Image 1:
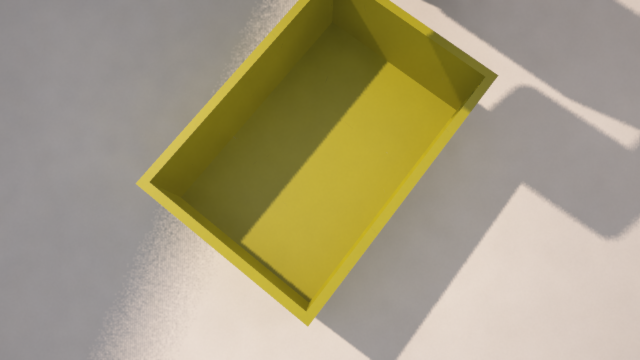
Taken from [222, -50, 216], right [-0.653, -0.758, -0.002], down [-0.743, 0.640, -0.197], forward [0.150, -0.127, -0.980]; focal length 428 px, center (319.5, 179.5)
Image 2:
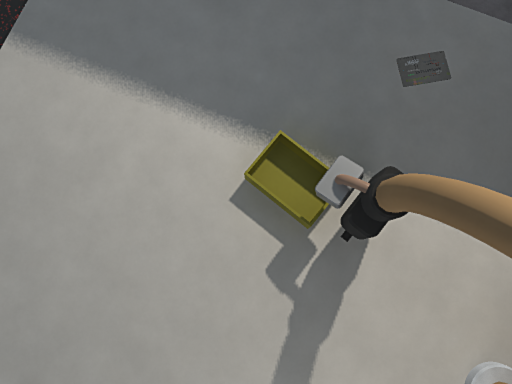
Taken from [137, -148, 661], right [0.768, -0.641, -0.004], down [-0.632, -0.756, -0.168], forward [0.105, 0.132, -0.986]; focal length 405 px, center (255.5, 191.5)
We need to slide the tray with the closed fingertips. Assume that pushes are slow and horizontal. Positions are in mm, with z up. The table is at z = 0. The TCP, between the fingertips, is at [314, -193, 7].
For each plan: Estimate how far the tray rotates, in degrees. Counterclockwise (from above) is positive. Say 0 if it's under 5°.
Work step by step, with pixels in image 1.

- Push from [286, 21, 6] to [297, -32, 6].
Center of mass: [321, 146]
Path: [123, 259] to [195, 173]
Looking along the push, its line passes 43 mm left of the center of mass.
Pushing on the left turns it clockwise.
Answer: -7
